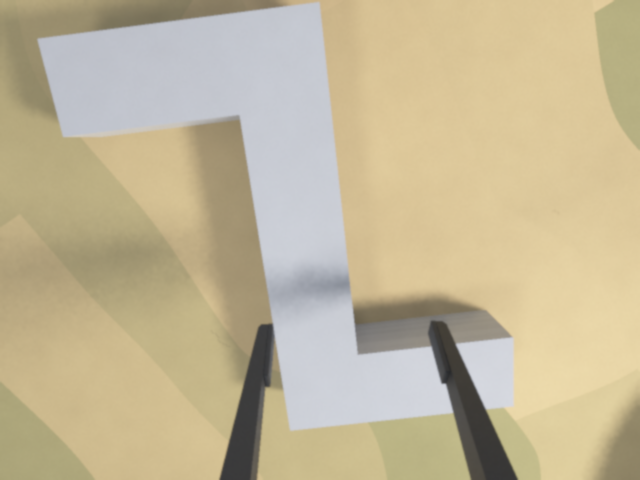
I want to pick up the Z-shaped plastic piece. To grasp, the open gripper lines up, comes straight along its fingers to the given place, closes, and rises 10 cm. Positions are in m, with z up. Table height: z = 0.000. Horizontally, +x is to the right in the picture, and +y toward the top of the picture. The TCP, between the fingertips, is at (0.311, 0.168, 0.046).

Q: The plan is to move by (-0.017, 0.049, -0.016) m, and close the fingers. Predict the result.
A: The fingers miss it, and close on air.

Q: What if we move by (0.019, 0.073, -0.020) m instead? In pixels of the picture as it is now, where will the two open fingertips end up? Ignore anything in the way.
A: (335, 85) and (488, 83)

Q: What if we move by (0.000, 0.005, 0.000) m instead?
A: (273, 315) and (429, 312)

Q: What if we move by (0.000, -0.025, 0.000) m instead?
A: (276, 400) and (423, 397)

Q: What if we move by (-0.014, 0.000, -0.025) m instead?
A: (243, 298) and (373, 296)

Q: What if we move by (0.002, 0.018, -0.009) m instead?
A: (281, 266) and (430, 263)

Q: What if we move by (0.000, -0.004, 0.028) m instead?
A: (263, 395) and (457, 391)
